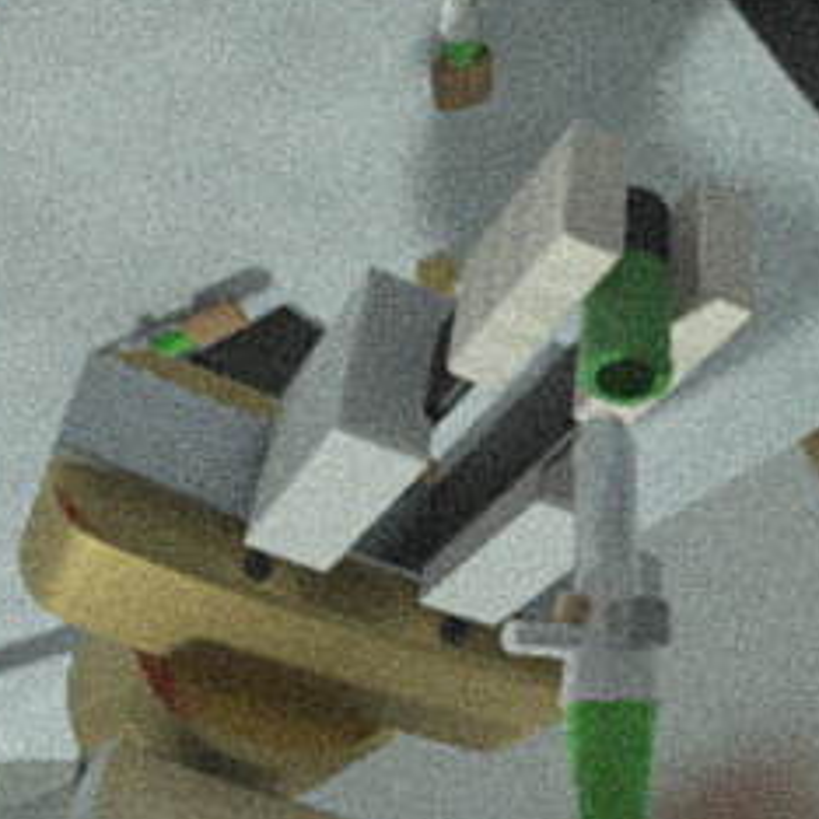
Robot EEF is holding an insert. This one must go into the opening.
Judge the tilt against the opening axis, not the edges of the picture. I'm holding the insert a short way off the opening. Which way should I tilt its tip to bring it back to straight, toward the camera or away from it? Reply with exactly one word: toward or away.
away

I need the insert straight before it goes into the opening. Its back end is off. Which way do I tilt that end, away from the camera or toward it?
Toward the camera.

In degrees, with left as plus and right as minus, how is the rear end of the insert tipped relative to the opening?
-3°

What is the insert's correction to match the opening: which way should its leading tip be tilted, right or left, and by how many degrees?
Right, 3 degrees

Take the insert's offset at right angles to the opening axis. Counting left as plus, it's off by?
2.2 mm

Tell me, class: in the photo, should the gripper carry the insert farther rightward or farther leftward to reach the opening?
It should carry it farther rightward.
